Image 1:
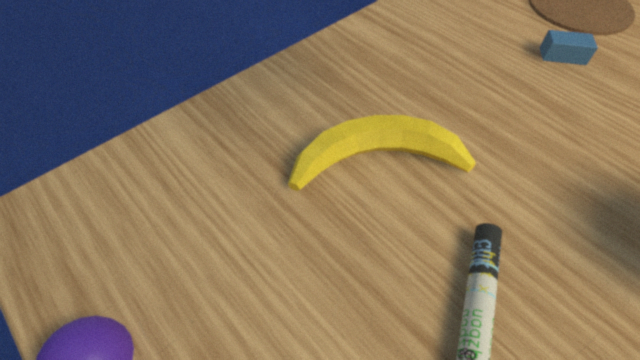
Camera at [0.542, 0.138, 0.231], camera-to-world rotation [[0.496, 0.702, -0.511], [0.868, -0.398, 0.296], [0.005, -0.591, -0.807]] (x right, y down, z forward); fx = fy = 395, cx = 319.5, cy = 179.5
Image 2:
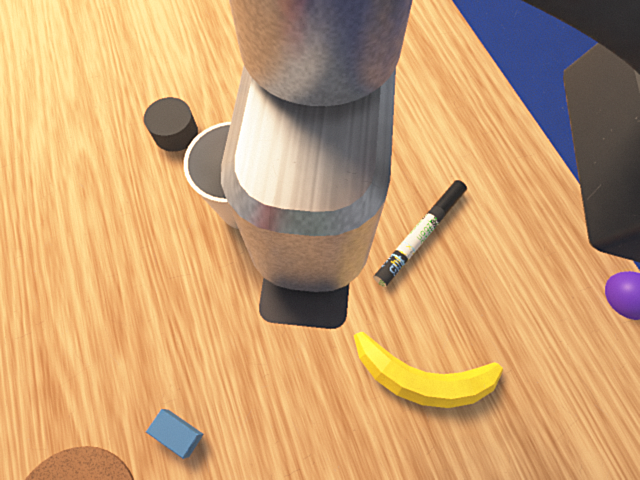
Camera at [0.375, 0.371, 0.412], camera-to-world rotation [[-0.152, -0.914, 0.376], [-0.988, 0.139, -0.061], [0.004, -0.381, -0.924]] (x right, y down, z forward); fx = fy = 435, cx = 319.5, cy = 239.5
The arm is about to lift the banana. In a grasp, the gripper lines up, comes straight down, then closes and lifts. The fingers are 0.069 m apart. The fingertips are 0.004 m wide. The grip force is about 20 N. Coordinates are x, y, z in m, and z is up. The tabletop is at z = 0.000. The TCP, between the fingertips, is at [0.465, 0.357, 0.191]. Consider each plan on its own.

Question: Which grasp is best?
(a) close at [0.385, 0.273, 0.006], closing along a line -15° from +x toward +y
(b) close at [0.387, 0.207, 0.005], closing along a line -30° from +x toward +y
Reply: (a)

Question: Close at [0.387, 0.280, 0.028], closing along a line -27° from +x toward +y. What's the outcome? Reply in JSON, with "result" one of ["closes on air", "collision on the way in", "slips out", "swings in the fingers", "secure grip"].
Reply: {"result": "closes on air"}

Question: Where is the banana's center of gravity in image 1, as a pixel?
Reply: [377, 142]

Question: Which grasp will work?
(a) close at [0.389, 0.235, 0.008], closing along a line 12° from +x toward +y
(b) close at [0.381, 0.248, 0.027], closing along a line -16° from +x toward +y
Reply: (a)
